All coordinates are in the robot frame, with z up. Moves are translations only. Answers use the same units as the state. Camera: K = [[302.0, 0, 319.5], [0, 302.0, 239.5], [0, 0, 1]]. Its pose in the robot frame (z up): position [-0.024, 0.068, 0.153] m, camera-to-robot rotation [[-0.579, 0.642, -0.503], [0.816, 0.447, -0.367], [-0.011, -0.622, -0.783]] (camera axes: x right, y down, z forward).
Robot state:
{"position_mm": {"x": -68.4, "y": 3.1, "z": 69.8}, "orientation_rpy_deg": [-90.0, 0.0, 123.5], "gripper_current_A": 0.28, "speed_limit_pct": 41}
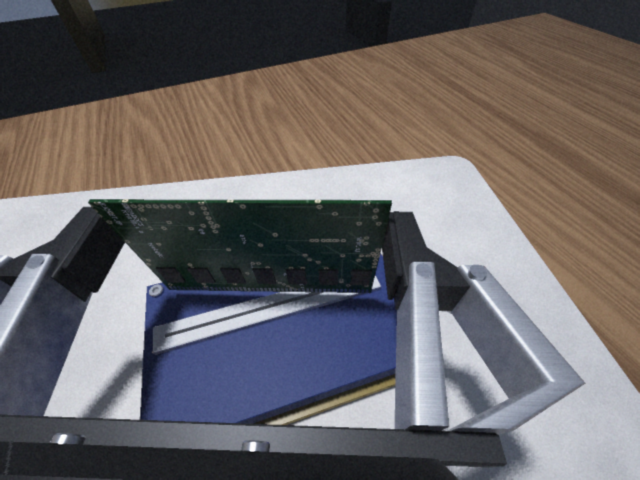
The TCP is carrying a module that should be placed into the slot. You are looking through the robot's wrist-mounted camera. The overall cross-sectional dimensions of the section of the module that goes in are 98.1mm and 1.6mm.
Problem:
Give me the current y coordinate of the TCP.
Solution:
3.1
